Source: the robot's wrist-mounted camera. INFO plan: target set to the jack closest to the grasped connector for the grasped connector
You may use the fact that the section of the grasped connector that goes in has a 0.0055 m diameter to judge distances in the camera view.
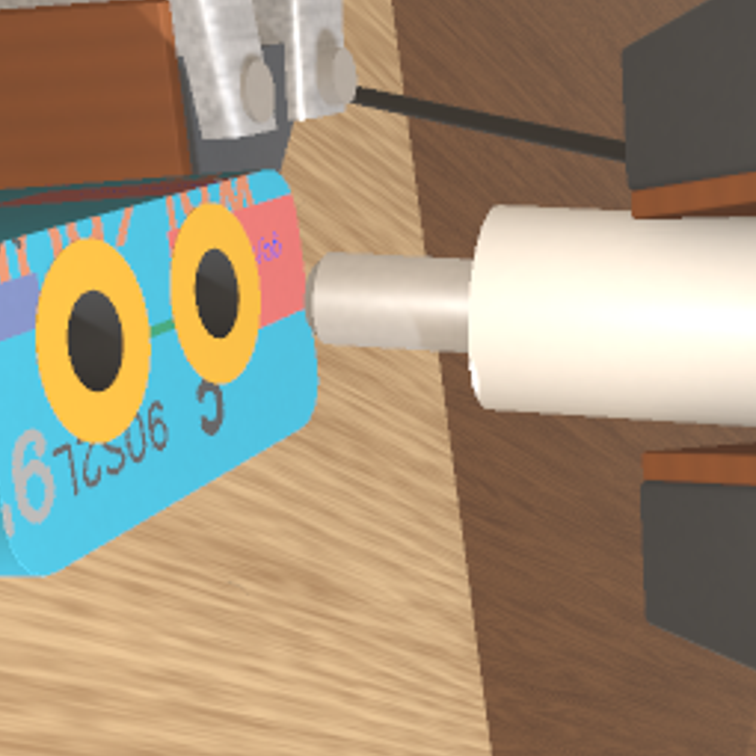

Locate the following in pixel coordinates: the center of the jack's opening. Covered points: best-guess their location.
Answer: (217, 293)
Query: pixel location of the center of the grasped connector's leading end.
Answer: (315, 297)
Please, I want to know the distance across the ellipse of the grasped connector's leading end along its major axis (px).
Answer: 64 px
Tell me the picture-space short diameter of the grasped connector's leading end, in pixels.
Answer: 22 px
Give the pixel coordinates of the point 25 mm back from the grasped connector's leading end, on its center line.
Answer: (732, 320)
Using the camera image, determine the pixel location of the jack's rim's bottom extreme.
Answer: (219, 338)
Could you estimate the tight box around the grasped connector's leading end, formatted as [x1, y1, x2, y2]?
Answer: [304, 265, 326, 329]
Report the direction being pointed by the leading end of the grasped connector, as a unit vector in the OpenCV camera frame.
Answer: [-0.98, -0.06, 0.17]
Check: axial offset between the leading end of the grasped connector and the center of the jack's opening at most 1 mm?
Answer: No
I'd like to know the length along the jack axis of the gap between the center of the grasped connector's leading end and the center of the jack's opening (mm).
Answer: 9.1 mm
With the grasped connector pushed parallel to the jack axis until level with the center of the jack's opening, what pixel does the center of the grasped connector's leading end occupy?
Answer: (179, 304)
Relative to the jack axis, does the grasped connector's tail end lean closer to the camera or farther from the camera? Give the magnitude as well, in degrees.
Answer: Farther, 6°
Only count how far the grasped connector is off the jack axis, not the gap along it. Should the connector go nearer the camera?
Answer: No
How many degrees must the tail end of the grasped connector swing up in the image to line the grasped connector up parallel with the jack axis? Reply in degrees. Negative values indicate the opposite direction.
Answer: +6
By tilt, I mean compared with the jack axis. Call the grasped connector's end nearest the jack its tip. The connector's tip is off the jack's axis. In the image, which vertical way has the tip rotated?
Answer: Up
